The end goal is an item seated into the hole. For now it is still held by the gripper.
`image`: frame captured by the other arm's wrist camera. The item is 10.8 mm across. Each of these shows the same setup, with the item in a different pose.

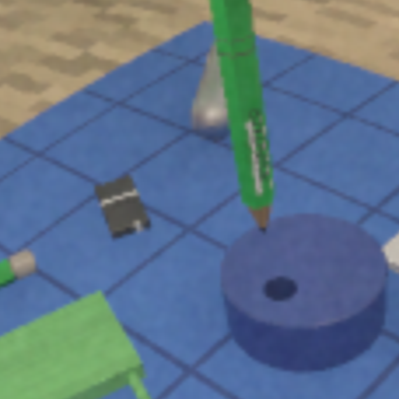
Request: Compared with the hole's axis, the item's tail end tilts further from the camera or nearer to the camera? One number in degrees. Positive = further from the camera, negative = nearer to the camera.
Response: -1

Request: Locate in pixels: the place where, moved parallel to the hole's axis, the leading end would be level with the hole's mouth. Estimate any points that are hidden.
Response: (270, 291)

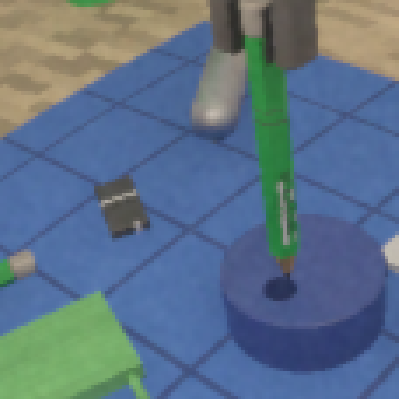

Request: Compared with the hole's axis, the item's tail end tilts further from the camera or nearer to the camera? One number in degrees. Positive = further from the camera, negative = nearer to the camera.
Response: -1

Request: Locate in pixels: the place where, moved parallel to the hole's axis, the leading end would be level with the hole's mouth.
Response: (288, 278)

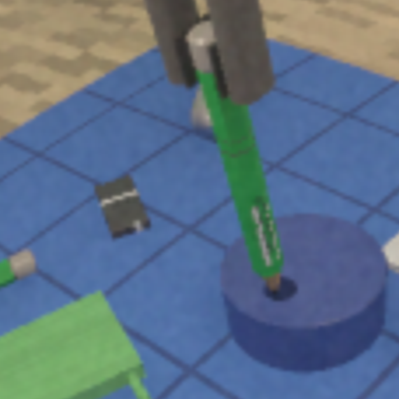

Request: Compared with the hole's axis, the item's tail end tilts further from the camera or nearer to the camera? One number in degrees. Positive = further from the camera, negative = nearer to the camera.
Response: -6

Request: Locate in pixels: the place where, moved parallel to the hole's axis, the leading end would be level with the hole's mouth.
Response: (275, 292)

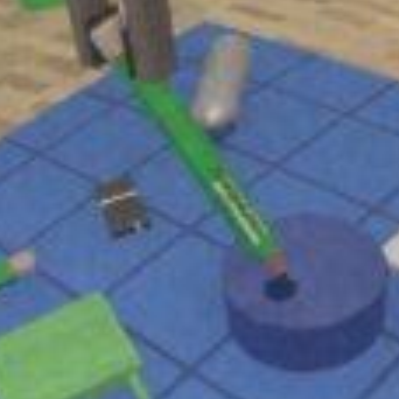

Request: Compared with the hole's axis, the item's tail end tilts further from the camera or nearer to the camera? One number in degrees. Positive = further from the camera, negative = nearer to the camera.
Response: 10

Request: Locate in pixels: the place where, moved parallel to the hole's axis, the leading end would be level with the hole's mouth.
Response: (286, 285)

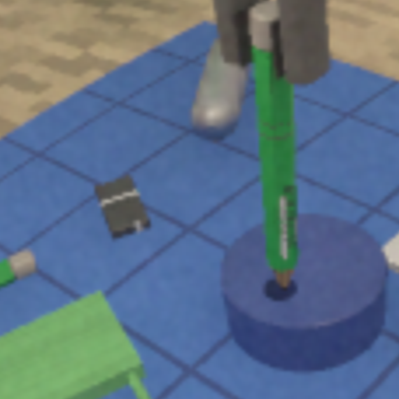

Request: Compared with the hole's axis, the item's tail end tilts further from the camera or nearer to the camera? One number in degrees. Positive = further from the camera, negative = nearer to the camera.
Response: -3

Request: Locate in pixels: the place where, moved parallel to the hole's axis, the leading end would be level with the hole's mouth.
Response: (284, 293)

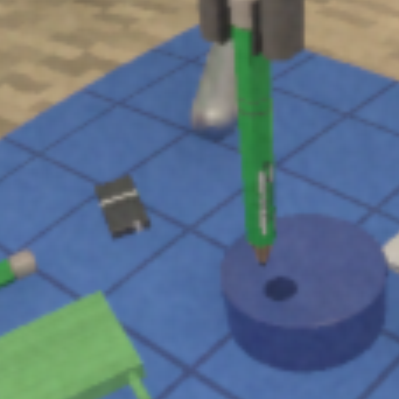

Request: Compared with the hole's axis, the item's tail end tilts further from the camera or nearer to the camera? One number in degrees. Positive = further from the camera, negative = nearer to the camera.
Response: -2

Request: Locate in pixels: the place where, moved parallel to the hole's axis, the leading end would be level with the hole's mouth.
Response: (263, 270)

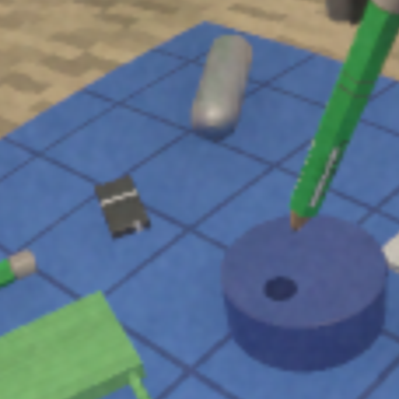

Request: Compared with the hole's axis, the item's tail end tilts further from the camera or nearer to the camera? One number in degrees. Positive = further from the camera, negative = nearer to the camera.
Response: -13

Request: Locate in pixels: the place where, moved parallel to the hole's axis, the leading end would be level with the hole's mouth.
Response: (296, 276)

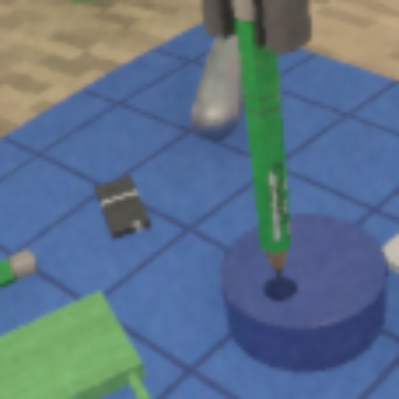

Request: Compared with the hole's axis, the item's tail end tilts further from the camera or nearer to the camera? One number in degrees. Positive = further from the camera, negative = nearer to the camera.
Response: 0

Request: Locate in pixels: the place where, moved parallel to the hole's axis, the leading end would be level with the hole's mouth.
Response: (280, 288)
